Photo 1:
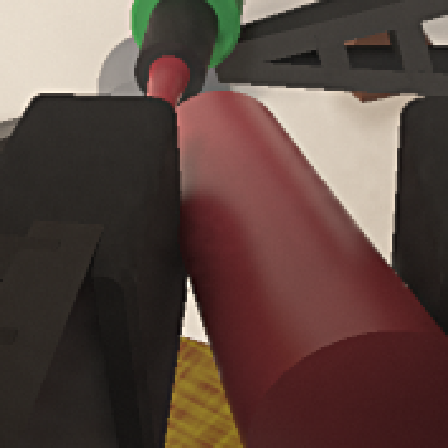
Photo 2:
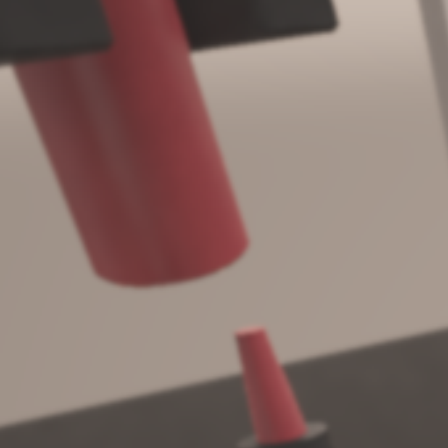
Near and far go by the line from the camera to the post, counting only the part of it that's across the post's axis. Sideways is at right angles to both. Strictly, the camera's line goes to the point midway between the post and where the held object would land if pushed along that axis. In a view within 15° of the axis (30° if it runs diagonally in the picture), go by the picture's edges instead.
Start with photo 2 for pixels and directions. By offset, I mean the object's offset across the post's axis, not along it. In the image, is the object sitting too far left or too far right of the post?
Left
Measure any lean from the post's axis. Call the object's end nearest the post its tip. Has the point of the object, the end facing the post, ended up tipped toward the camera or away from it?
Away from it
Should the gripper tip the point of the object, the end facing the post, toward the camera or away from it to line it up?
Toward the camera
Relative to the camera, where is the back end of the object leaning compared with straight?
Toward the camera
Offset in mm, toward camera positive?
5 mm
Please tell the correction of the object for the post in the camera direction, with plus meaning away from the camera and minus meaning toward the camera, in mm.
+5 mm
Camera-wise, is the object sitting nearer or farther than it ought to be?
nearer
